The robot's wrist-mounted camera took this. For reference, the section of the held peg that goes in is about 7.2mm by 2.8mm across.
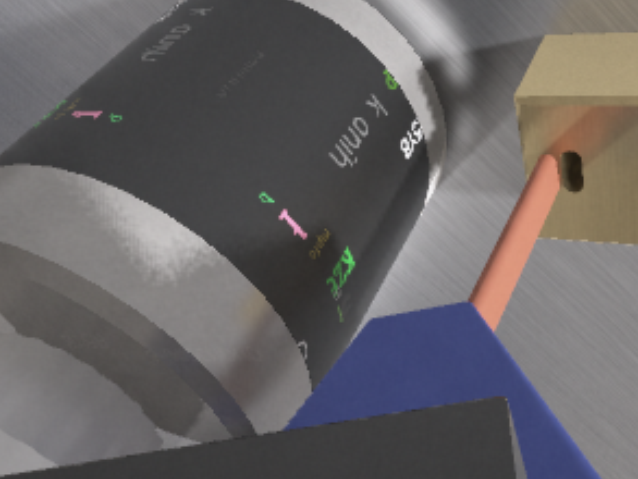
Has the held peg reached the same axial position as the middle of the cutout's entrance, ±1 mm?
yes
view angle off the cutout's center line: 38°
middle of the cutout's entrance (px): [572, 172]

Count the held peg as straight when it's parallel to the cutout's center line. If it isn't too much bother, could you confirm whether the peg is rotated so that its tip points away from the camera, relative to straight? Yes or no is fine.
No

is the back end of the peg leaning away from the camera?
yes

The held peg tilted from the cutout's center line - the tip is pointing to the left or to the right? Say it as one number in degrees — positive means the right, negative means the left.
2

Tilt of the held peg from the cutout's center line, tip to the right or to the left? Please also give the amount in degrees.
right, 2°
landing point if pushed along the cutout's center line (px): [549, 171]
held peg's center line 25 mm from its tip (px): [495, 286]
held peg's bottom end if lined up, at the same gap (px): [571, 173]
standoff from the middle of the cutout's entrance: 0.3 mm

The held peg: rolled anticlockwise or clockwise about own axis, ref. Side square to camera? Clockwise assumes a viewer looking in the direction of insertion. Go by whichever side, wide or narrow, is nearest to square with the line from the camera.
anticlockwise
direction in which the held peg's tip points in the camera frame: [0.40, -0.70, 0.59]

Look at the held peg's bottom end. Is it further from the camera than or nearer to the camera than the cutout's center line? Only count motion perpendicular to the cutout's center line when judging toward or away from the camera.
further

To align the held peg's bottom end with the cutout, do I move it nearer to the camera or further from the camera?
nearer
